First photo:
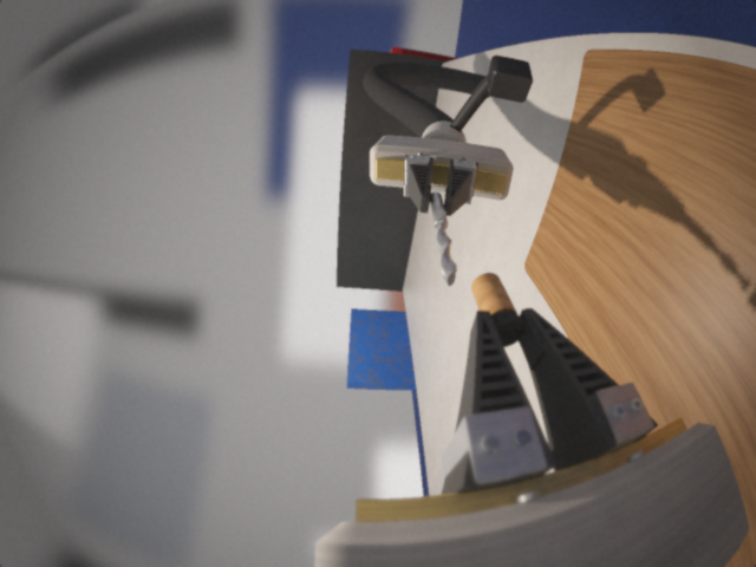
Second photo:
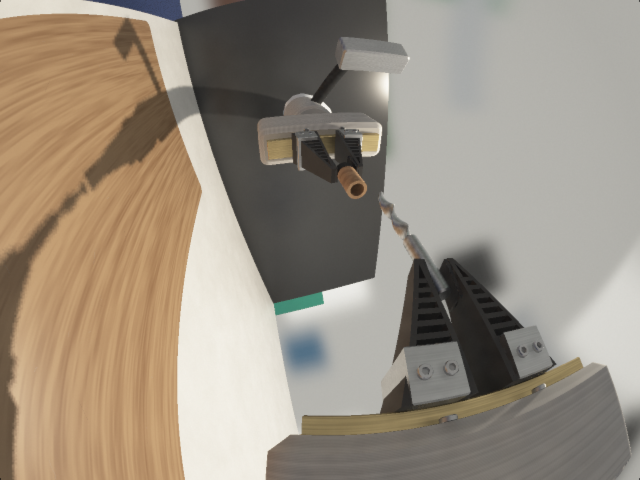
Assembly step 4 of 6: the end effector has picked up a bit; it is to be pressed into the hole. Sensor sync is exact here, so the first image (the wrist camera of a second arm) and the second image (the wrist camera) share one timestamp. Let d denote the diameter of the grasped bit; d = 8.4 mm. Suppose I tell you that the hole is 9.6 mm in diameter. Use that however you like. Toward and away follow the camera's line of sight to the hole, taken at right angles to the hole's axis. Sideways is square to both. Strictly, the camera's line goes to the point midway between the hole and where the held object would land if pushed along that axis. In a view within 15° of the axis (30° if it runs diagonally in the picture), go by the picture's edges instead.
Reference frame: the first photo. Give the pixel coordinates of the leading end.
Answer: (451, 279)
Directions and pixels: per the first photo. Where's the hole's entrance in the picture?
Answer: (485, 285)
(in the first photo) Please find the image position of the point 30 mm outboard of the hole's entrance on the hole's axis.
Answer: (468, 248)
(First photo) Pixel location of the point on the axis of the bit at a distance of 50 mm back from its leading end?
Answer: (440, 221)
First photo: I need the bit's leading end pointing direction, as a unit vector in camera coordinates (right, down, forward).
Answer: [-0.07, 0.68, -0.73]
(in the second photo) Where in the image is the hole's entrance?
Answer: (357, 189)
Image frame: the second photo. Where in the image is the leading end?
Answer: (380, 196)
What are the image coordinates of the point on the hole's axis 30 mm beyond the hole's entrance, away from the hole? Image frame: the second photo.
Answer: (375, 217)
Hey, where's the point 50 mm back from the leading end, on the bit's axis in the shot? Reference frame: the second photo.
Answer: (412, 245)
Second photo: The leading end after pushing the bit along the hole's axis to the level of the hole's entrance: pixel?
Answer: (376, 191)
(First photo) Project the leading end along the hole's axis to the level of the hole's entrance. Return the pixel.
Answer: (454, 290)
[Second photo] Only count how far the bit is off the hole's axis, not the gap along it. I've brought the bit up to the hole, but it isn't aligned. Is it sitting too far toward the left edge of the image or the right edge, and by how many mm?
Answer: The right edge, 10 mm
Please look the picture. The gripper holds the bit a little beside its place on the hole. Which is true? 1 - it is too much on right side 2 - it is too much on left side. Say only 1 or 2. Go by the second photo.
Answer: 1
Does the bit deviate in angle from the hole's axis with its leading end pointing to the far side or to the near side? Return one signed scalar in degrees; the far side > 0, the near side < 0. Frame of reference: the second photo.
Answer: 7
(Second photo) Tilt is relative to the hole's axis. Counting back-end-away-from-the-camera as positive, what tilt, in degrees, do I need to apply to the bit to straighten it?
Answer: 7 degrees
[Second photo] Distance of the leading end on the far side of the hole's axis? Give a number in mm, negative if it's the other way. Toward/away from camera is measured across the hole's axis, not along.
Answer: 10
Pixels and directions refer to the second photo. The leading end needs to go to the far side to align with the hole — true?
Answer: No
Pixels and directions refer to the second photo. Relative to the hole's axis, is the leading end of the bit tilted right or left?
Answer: Right
